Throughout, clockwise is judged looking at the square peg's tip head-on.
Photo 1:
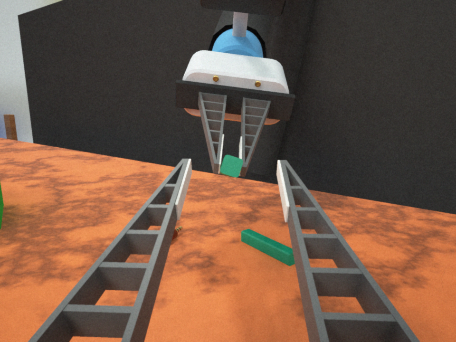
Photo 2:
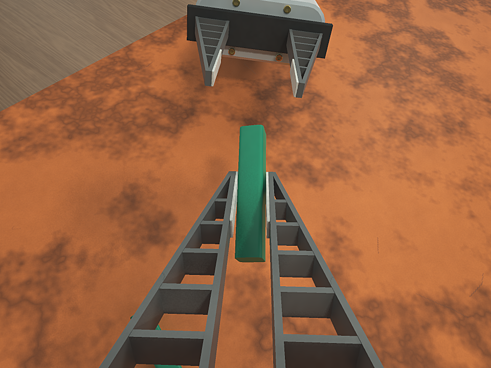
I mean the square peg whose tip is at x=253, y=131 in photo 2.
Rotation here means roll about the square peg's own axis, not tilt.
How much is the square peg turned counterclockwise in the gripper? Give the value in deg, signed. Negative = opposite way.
-11
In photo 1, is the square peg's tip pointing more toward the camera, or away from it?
Toward
